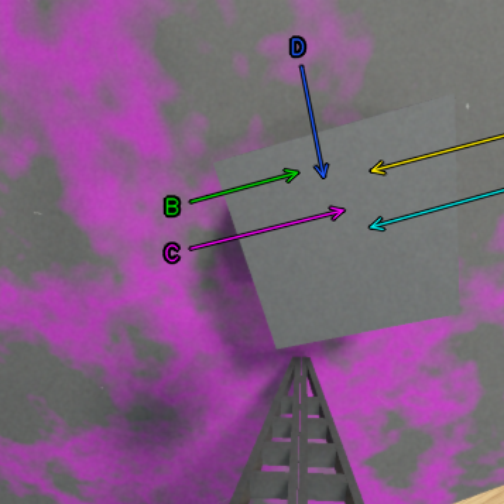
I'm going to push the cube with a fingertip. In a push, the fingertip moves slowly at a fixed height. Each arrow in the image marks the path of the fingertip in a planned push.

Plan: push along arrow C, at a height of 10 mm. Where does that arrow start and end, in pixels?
From [190, 248] to [342, 210]

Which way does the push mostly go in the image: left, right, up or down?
right

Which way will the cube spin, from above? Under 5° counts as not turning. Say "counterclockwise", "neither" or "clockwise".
neither
